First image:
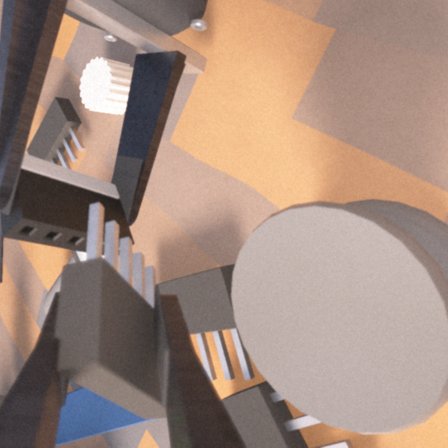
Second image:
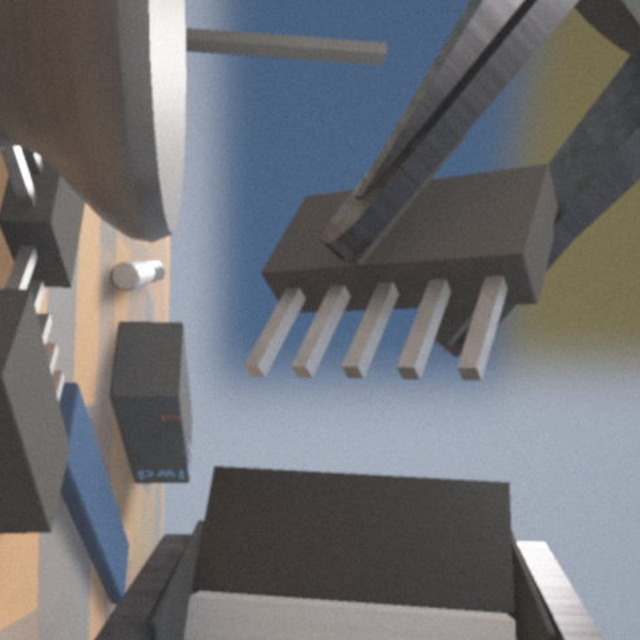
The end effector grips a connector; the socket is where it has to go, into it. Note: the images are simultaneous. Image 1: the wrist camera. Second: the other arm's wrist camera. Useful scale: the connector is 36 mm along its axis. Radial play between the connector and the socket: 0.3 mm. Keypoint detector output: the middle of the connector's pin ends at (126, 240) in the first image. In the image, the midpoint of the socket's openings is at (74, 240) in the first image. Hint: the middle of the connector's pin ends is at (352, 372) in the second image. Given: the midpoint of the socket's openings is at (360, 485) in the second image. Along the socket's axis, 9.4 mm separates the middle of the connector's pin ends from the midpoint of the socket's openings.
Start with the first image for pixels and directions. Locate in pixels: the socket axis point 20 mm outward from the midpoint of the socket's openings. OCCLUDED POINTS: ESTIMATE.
(90, 309)

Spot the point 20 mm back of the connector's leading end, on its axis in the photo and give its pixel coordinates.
(125, 318)

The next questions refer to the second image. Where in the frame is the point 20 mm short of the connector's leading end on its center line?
(396, 269)

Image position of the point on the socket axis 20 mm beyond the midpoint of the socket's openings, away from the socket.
(369, 364)

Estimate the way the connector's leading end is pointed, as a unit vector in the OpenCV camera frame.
[-0.33, 0.74, -0.59]

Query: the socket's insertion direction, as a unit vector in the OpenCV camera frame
[-0.08, 0.86, -0.50]

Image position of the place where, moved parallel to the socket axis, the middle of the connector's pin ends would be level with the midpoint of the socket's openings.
(347, 439)

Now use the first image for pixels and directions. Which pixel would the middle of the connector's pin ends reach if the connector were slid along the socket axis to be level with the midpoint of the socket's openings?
(116, 209)

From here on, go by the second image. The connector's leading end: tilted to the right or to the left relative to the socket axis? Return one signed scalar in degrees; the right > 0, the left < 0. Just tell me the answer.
-15

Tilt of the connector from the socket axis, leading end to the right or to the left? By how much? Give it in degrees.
left, 15°

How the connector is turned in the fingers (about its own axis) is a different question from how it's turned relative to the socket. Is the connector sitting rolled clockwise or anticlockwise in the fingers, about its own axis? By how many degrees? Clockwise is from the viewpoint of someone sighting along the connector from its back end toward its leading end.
anticlockwise, 26°

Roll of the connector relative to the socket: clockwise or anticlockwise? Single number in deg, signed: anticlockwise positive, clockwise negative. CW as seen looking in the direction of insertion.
-21

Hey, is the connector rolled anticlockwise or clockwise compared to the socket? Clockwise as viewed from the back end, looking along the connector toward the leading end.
clockwise

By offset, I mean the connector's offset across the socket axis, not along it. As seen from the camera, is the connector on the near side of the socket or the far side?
near

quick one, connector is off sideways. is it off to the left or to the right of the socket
to the left

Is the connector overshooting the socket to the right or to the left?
left

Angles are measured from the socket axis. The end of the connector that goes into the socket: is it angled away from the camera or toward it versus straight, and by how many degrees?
Toward the camera, 8°

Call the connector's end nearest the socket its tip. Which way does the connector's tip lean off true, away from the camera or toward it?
Toward

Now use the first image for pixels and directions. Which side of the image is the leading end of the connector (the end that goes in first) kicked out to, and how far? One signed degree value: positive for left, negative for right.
-16°

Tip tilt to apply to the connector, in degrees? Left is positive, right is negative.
+16°
